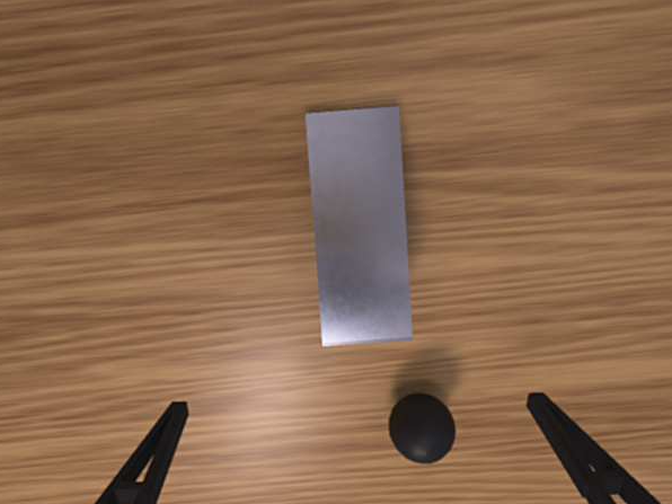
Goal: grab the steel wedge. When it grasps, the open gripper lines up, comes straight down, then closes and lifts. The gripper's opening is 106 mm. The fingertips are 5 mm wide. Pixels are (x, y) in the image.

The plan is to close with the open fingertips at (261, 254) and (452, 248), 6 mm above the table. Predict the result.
It's held firmly, and lifts cleanly.
